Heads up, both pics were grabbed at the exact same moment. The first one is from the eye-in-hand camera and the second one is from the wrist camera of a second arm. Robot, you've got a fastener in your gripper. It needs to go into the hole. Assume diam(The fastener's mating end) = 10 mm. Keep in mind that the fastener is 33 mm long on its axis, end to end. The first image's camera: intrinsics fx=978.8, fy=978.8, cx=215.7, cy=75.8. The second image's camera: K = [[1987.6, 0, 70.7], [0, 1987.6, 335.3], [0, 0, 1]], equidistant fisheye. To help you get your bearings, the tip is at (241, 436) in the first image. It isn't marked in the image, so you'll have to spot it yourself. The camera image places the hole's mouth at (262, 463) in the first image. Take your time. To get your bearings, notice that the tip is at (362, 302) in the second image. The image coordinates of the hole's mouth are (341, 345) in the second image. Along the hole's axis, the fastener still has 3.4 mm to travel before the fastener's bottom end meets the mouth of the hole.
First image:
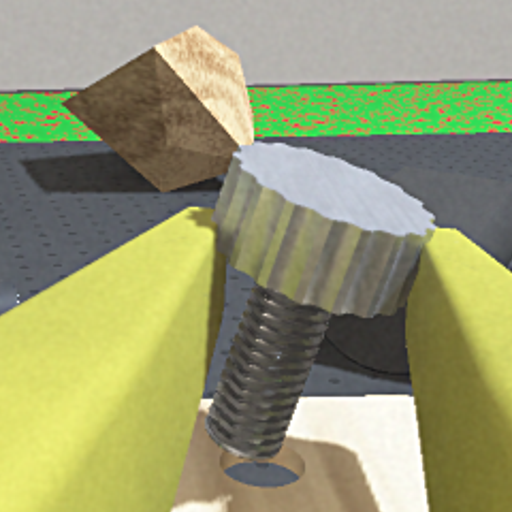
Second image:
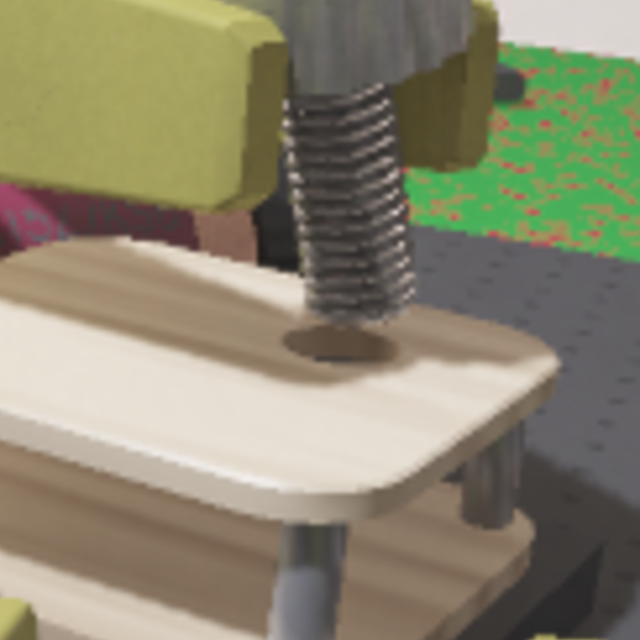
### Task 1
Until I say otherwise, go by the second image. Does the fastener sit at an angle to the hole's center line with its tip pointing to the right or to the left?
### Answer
right
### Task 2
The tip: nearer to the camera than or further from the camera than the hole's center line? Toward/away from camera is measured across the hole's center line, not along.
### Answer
further
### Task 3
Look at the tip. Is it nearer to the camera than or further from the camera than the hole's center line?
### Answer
further
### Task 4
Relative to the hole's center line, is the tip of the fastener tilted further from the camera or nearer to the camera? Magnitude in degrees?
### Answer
further, 11°
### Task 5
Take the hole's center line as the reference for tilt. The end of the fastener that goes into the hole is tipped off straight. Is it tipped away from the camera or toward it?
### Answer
away
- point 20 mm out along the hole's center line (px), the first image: (272, 305)
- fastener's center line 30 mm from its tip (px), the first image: (324, 212)
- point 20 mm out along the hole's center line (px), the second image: (364, 117)
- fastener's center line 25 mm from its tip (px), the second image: (326, 29)
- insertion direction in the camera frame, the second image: [-0.06, 0.95, 0.32]
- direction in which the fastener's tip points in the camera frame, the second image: [0.18, 0.88, 0.44]
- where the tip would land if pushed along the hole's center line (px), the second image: (359, 339)
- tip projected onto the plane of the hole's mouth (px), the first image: (240, 462)
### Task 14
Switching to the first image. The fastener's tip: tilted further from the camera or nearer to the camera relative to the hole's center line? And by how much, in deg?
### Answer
further, 3°
